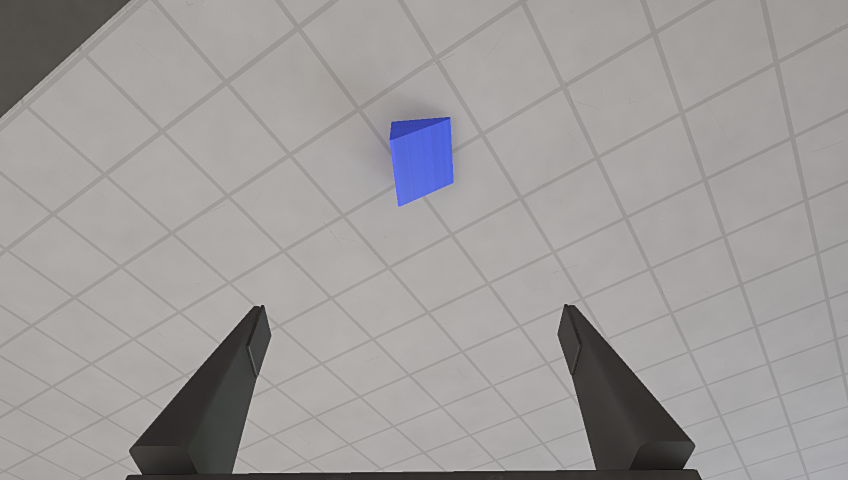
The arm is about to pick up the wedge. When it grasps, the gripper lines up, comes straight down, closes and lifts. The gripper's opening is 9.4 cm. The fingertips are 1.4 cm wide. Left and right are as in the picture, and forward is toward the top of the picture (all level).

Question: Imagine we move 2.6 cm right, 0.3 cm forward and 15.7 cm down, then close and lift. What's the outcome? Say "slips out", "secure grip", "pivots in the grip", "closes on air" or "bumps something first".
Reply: slips out

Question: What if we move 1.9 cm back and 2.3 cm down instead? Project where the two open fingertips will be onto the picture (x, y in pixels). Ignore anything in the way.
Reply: (292, 313) and (537, 312)

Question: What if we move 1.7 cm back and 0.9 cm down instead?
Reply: (282, 337) and (546, 335)

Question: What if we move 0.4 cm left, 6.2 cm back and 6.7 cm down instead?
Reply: (316, 316) and (501, 315)

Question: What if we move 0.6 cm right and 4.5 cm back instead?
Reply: (306, 407) and (557, 405)

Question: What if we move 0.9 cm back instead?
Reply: (273, 339) and (556, 338)

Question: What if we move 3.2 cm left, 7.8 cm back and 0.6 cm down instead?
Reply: (228, 446) and (451, 444)

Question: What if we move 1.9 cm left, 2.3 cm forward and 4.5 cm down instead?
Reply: (234, 188) and (489, 188)

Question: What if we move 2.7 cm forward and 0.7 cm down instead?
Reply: (257, 238) and (568, 237)
